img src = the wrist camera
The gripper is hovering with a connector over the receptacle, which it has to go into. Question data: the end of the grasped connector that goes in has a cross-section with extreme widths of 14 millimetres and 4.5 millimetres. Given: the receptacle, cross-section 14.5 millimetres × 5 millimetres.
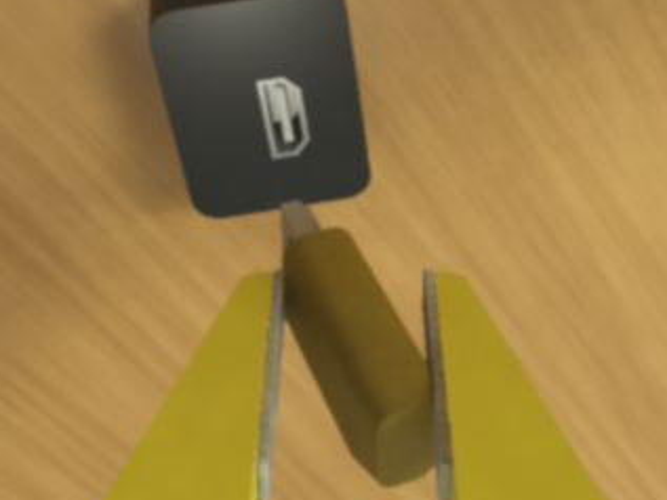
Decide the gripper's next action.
Tilt the connector's back end 15.2° to the left, pivoting on its tip. Turn it 6.8° anticlockwise, as seen from its back end. Shift the connector 2.1 mm further from the camera. Then guide it straight in.
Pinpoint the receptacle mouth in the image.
(284, 117)
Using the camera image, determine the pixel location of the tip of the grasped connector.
(296, 237)
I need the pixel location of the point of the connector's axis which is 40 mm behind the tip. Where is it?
(404, 439)
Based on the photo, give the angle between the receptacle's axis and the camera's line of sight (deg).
36.9°
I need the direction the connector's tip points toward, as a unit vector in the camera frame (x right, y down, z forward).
[-0.36, -0.55, 0.75]
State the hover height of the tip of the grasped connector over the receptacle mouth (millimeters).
31.8 mm
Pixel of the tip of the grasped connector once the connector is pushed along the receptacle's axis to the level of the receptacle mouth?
(283, 107)
